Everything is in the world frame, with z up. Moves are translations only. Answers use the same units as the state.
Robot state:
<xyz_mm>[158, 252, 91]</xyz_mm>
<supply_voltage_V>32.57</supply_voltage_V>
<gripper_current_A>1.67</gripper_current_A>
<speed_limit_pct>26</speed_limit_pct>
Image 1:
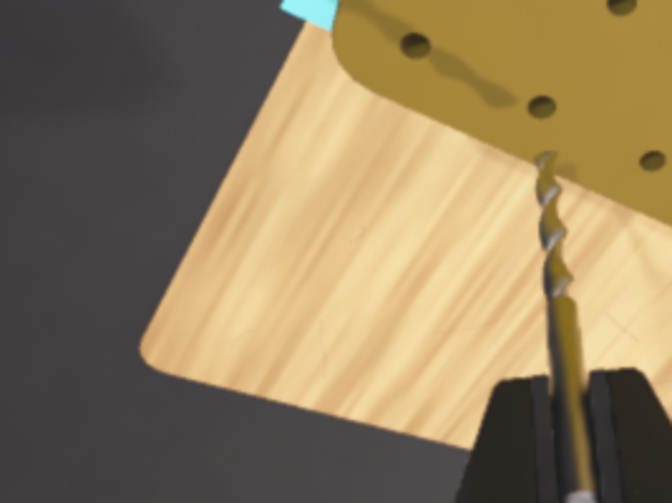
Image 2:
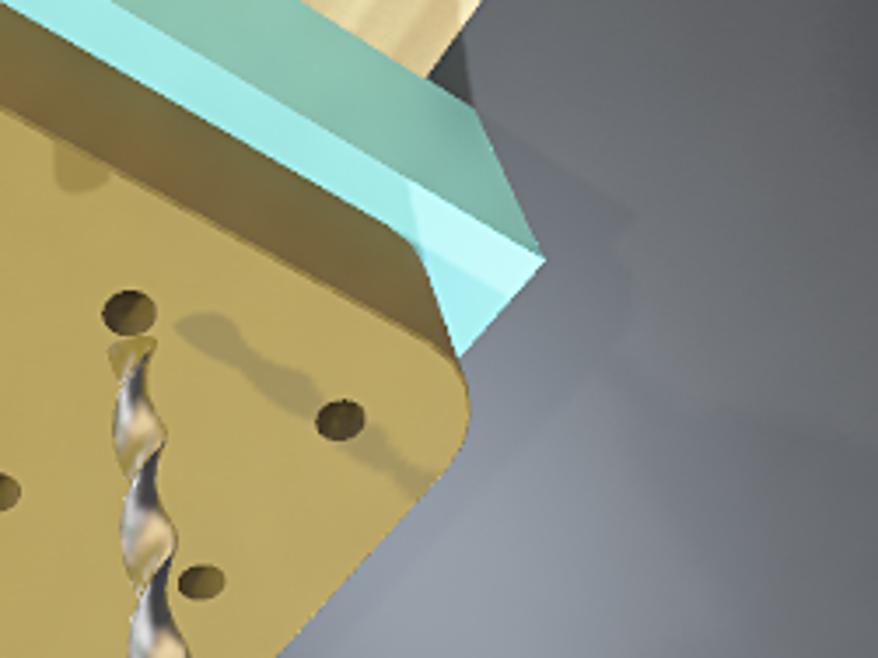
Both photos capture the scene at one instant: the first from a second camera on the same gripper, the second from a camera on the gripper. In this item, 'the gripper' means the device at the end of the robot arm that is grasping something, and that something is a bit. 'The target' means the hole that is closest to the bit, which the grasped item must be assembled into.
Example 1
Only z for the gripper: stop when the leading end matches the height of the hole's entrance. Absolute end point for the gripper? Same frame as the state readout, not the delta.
[158, 252, 81]
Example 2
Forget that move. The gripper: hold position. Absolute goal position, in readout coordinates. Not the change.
[158, 252, 91]
